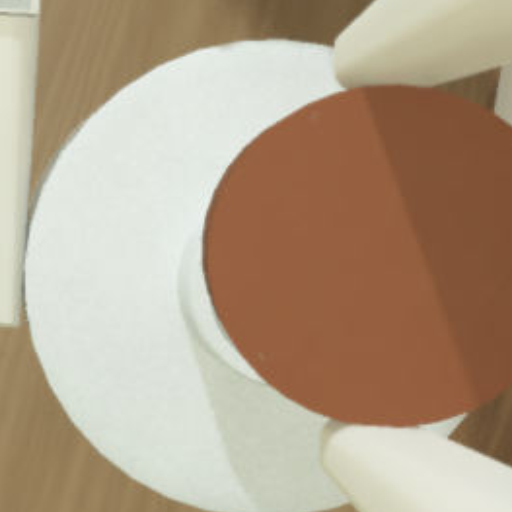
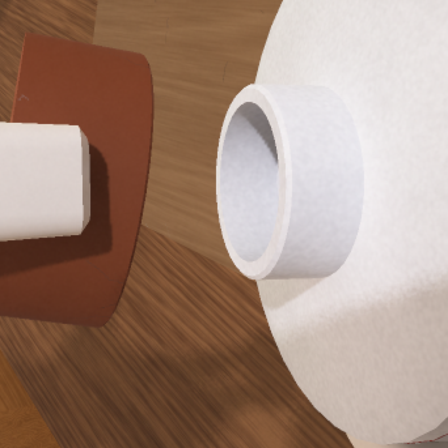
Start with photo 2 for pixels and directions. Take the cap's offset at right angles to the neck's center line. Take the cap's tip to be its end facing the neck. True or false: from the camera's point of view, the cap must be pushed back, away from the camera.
True

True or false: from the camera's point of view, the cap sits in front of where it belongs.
True

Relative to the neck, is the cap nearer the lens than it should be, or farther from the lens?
Nearer

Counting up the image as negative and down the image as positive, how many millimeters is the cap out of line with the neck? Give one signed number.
+1 mm

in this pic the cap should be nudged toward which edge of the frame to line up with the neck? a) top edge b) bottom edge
a

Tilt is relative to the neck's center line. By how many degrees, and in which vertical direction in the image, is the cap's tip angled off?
9° down

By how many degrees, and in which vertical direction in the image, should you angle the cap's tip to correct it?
9° up
